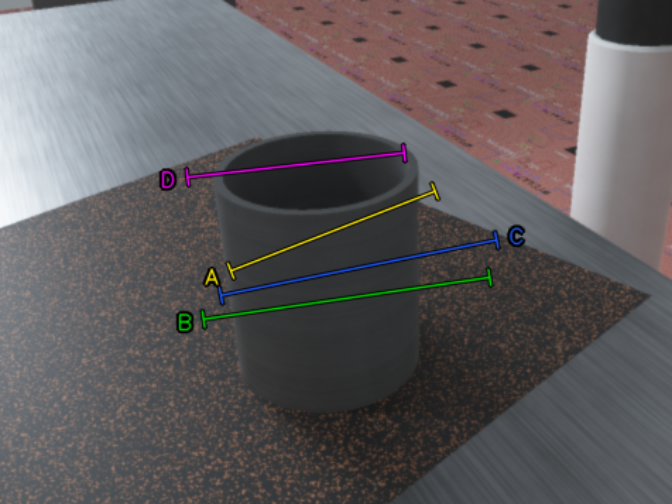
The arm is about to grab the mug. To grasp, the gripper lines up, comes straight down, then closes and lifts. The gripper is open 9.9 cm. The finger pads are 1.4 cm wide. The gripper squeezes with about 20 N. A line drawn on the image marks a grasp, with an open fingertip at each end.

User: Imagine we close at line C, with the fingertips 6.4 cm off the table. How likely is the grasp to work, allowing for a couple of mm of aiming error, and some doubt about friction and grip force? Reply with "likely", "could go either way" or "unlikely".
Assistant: unlikely
